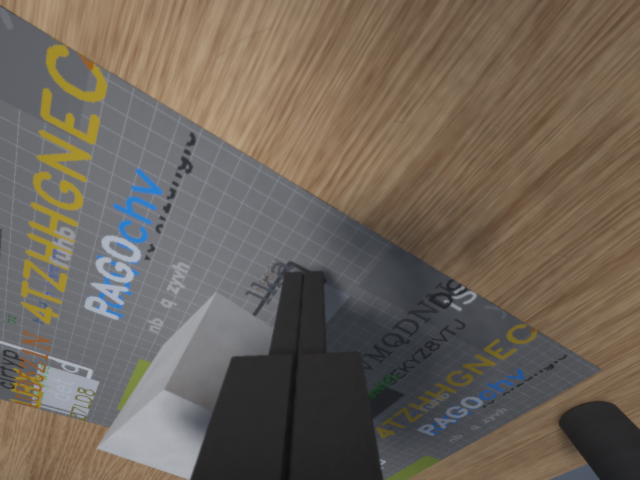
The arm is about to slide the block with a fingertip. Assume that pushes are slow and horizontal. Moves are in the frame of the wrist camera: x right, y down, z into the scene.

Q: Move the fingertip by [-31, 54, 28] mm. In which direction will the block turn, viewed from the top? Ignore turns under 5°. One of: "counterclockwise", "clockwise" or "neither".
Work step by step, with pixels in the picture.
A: The push goes from [304, 286] to [258, 363].
In the picture, it goes mostly down.
The center of mass is at [210, 384]. Projected to the push's height, it's at [220, 356].
The push's line passes right of the center of mass.
Pushing down, right of the center of mass, turns it clockwise.
Answer: clockwise

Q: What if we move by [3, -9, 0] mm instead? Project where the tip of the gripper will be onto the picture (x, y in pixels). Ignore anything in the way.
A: [311, 269]
